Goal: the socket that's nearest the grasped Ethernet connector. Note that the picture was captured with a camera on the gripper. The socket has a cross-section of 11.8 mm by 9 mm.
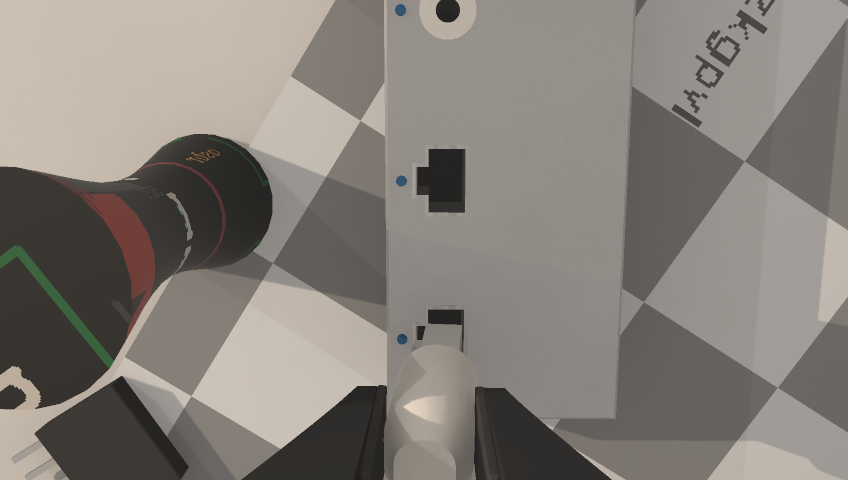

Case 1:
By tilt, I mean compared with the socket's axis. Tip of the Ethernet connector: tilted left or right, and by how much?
Right by 4°
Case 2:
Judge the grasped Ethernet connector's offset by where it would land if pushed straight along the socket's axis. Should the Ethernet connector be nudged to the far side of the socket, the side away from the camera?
No
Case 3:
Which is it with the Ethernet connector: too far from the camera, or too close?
Too far from the camera, 1 mm.
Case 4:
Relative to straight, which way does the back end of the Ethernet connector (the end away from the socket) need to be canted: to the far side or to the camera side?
Camera side
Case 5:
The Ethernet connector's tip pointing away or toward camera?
toward
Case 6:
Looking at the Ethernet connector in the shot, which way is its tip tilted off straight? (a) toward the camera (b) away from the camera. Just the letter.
a
